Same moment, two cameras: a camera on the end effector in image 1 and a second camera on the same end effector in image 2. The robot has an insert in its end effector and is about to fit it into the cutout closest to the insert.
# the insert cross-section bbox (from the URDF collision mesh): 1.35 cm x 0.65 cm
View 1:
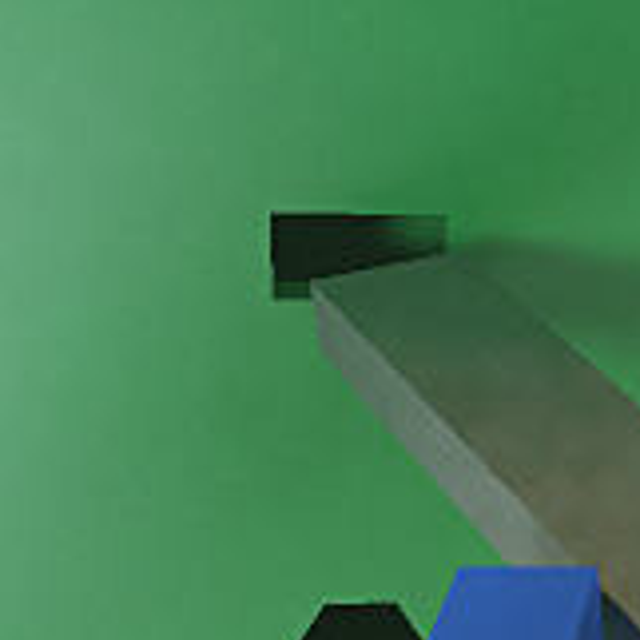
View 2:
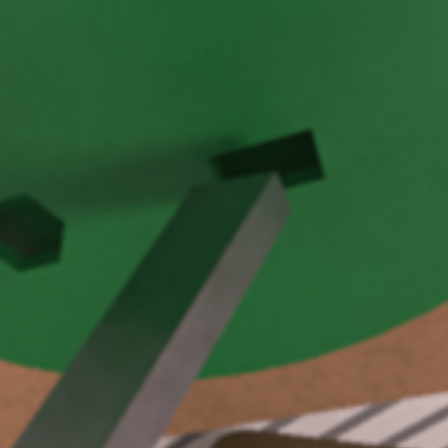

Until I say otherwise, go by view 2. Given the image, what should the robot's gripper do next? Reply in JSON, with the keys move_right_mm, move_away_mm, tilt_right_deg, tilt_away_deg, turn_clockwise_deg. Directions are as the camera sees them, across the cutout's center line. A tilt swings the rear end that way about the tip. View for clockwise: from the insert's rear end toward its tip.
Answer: {"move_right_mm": 3.1, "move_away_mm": -0.4, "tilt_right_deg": 18, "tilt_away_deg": -10, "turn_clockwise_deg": 6}
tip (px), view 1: [391, 300]
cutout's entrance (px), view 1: [359, 257]
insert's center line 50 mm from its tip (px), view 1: [621, 527]
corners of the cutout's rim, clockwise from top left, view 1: [270, 212], [446, 215], [445, 300], [271, 299]
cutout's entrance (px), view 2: [266, 167]
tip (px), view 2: [241, 197]
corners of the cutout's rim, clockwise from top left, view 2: [208, 157], [311, 128], [326, 178], [225, 204]
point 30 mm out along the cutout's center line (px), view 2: [256, 284]
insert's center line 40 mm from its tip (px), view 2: [114, 397]
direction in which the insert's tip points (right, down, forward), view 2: [0.48, -0.69, 0.54]
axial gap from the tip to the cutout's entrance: 9 mm
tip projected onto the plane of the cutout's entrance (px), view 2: [245, 168]
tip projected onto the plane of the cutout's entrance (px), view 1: [393, 265]
